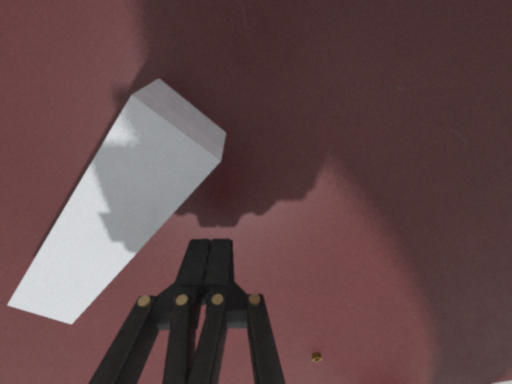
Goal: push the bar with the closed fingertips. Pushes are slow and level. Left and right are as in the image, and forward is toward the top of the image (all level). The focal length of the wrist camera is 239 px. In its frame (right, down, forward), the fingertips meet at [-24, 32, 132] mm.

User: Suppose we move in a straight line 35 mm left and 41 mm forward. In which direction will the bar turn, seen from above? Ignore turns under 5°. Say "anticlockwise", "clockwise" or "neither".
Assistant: anticlockwise

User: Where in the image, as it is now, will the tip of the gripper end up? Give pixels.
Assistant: [125, 189]

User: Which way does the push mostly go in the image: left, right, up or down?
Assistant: left

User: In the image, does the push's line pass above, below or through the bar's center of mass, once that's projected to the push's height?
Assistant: Above it
